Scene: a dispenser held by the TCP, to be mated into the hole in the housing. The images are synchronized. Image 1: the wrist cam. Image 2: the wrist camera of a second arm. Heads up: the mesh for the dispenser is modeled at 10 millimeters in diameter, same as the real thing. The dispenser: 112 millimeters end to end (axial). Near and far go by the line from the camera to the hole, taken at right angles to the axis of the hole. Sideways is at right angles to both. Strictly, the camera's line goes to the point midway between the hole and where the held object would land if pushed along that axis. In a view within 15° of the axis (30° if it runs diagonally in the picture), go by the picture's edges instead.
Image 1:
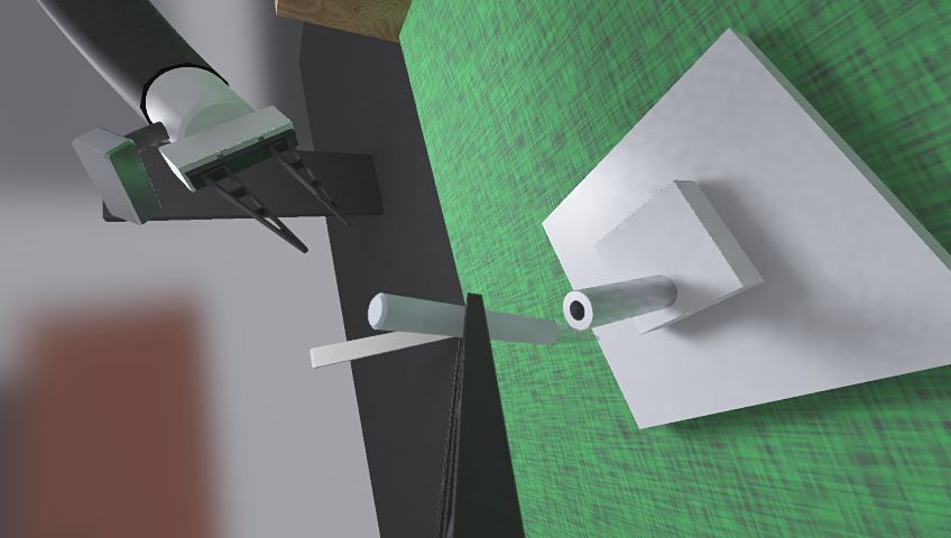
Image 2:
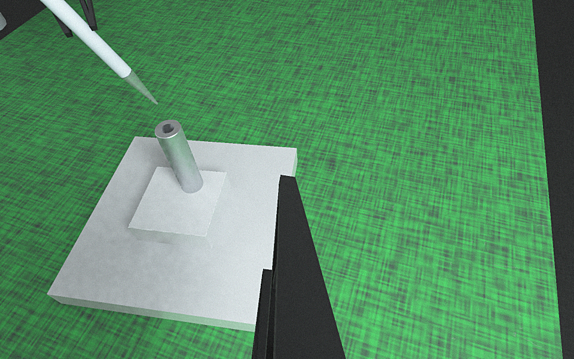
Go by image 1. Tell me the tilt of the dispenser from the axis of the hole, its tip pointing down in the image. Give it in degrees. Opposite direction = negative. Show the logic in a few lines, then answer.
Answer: Tip at [597, 338]
50 mm back along its center line: [525, 329]
If it were straight, that would be at [511, 363]
The difference has a component of 30.0 px up in the image
At about 2.66 px/mm, that's 30.0 / 2.66 = 11.3 mm
Its back end leans asin(11.3 / 50) = 13° that way, so its tip points down in the image
Answer: 13
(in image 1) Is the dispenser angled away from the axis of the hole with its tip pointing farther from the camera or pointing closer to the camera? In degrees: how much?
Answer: Farther, 13°
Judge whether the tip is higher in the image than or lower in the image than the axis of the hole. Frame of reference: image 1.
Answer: Lower
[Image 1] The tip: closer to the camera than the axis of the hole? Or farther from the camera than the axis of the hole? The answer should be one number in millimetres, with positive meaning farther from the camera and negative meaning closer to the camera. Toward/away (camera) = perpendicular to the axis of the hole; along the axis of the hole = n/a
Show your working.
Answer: Image 1: tip at [597, 338], hole at [577, 310]
Image 2: tip at [157, 103], hole at [167, 128]
Let g be the gap along the axis, d the offset away from image 1's camera, and s the offset downward in image 1
s ≈ 15.4 mm
In image 1 it looks -5.8 mm out along the axis: 0.71 g + 0.71 d - 0.04 s = -5.8
In image 2 it looks 21.0 mm out along the axis: 0.76 g - 0.47 d + 0.44 s = 21.0
Solving: g = 8.8 mm, d = -16.1 mm
Answer: -16.1
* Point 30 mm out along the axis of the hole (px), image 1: [532, 320]
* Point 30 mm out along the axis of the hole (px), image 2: [154, 98]
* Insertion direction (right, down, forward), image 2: [0.06, 0.61, 0.79]
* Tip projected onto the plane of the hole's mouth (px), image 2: [160, 111]
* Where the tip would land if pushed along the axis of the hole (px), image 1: [610, 334]
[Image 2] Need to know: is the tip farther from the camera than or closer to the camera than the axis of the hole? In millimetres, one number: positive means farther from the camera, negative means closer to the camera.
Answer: 22.3
